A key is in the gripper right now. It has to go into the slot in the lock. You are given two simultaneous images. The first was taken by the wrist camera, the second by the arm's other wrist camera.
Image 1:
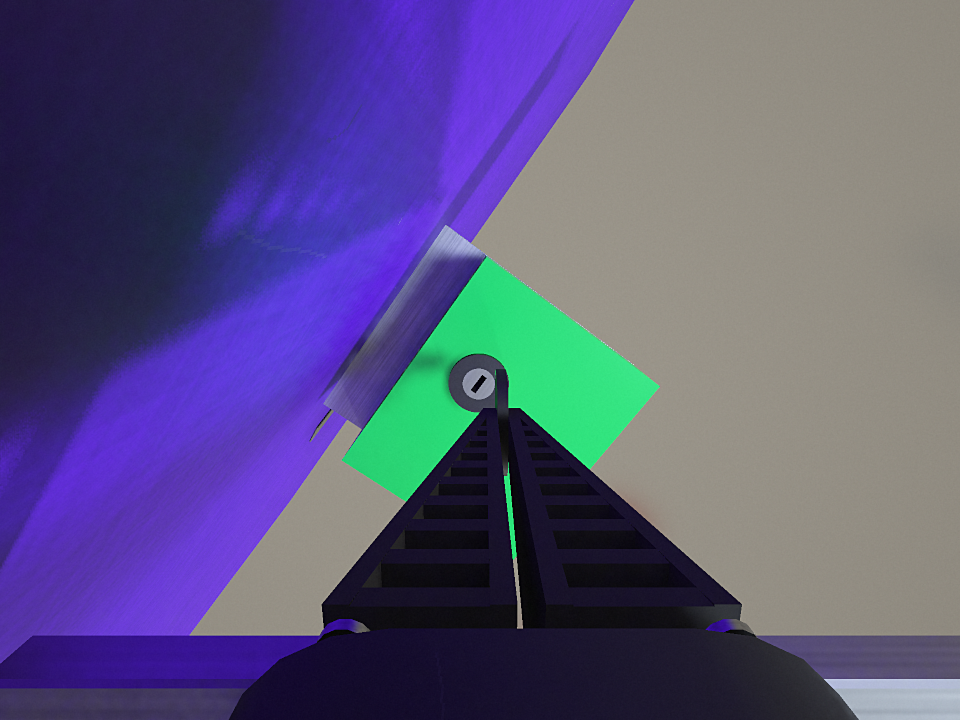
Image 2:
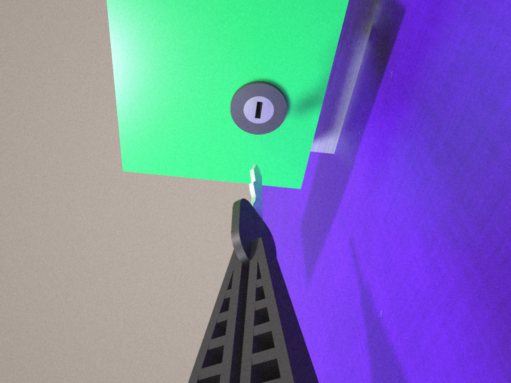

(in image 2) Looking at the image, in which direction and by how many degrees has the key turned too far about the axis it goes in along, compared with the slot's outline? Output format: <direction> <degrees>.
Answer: counterclockwise 36
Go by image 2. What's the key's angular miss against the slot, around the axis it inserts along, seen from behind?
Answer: 36 degrees counterclockwise
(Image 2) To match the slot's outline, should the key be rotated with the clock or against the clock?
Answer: with
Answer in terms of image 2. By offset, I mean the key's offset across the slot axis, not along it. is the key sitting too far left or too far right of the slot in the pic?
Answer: too far left
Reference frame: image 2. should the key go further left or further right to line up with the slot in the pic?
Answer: further right
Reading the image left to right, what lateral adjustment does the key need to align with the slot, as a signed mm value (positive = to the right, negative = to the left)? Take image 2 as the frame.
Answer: +2 mm
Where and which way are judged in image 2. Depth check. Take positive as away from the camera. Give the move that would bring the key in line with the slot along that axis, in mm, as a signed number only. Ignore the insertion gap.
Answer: -12
